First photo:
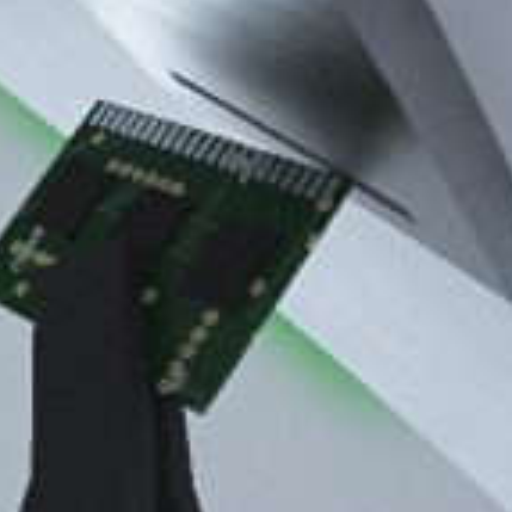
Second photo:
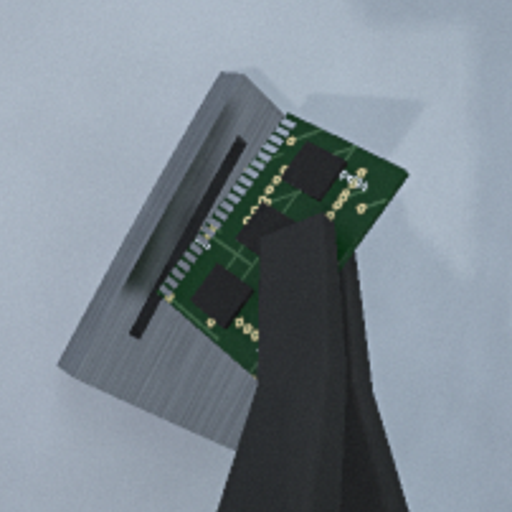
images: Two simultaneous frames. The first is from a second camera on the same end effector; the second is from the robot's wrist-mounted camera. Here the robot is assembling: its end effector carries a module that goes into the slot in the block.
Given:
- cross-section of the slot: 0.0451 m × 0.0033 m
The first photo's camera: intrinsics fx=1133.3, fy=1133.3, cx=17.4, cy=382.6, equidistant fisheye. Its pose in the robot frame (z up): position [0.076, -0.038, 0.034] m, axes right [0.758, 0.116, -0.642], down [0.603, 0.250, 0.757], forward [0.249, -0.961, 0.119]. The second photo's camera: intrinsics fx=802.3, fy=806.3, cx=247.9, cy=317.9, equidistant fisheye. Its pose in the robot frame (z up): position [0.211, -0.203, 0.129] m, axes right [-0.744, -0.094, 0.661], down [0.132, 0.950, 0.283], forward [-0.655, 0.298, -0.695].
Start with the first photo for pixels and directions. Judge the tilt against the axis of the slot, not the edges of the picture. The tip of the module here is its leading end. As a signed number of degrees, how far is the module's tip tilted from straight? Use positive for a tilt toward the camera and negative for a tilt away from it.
-10°

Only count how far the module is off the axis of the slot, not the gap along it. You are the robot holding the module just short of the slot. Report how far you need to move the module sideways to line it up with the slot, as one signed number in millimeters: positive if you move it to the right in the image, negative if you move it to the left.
+6 mm

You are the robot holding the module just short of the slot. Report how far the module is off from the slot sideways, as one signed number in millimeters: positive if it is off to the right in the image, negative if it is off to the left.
-6 mm

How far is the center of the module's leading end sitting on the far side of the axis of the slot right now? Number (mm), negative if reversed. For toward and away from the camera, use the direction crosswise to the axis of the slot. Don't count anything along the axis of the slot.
6

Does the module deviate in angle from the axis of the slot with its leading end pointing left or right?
left
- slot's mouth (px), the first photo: (280, 137)
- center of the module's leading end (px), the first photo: (214, 137)
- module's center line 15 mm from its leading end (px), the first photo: (150, 230)
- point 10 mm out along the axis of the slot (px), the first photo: (228, 198)
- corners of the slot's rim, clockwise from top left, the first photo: (165, 67), (407, 210), (417, 225), (177, 81)
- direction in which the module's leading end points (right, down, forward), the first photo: [0.57, -0.82, 0.06]
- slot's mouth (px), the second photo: (189, 235)
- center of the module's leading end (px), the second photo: (223, 202)
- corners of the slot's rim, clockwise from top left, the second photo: (238, 134), (247, 143), (139, 340), (128, 334)
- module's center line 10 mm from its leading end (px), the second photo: (254, 222)
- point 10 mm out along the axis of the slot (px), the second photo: (221, 246)
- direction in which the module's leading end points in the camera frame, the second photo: [-0.59, -0.47, 0.65]
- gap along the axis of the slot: 4 mm
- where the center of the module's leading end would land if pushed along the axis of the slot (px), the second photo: (209, 198)
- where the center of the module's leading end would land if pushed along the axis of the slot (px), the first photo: (236, 111)
